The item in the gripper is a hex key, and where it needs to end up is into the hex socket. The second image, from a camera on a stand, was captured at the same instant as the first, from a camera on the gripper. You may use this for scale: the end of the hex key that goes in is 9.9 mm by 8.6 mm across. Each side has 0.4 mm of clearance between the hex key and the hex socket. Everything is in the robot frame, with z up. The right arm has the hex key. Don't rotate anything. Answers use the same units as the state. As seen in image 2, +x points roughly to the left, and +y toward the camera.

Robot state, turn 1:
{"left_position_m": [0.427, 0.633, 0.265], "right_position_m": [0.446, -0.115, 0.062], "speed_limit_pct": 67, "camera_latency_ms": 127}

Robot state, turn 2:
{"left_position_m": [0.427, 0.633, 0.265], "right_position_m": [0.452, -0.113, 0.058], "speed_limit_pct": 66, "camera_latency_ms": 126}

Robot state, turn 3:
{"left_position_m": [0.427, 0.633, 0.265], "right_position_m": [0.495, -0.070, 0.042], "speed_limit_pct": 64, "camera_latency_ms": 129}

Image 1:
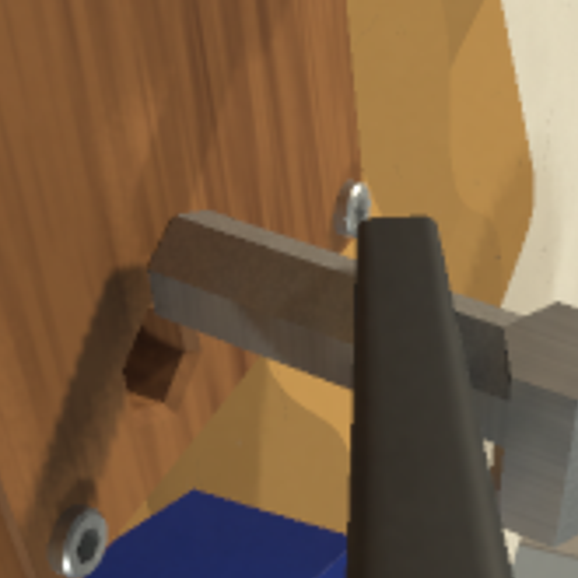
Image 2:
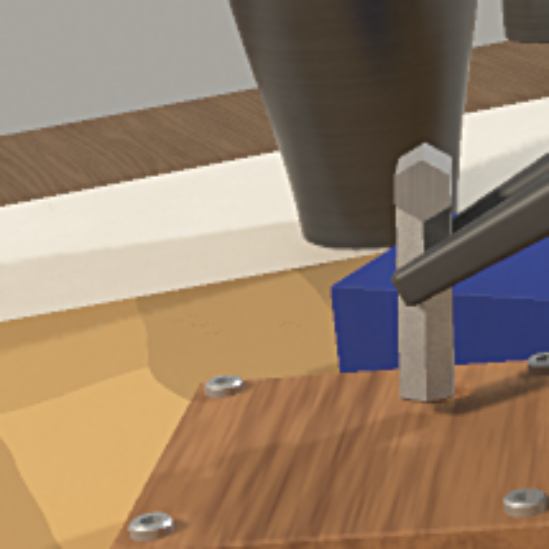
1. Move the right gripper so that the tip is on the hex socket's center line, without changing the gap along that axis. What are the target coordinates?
[0.495, -0.081, 0.042]
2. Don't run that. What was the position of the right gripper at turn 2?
[0.452, -0.113, 0.058]
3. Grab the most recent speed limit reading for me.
64%
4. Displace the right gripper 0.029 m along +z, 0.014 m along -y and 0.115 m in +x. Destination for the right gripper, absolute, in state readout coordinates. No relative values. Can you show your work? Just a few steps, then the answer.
Now at [0.495, -0.070, 0.042]
Move by [0.115, -0.014, 0.029]
x: 0.495 + 0.115 = 0.610
y: -0.070 - 0.014 = -0.084
z: 0.042 + 0.029 = 0.071
So: [0.610, -0.084, 0.071]
